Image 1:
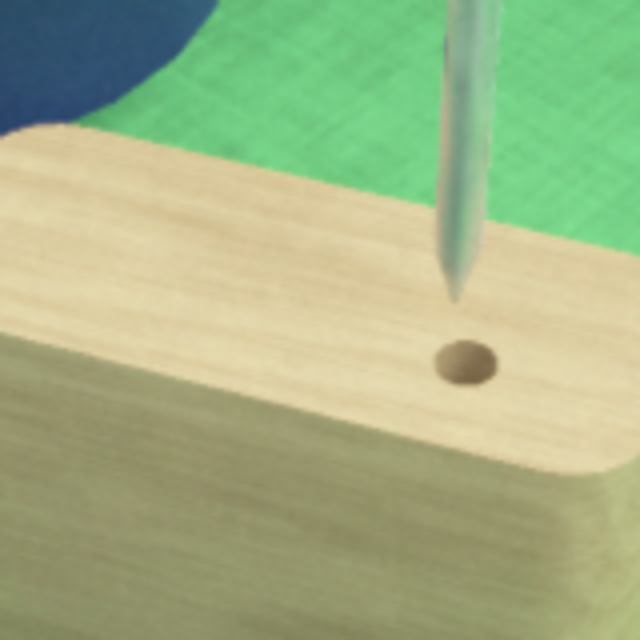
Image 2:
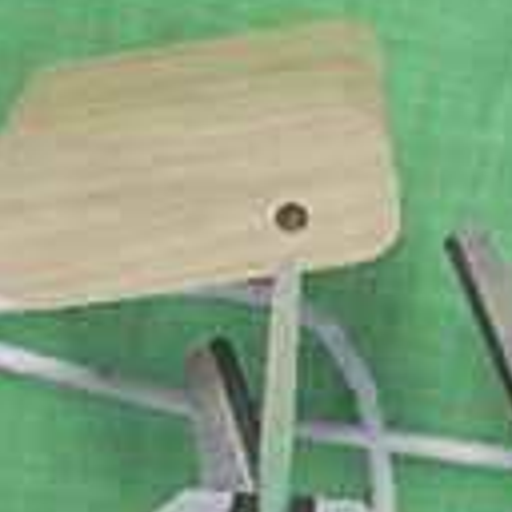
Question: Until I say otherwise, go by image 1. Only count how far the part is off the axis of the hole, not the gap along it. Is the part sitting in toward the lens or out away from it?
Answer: in
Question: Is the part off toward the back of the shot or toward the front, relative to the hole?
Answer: Toward the front
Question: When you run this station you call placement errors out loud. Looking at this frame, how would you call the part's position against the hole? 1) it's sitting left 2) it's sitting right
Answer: 1
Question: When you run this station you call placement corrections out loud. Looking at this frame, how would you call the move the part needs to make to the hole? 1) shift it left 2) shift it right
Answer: 2
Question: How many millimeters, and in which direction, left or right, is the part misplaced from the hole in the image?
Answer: 0.9 mm, left
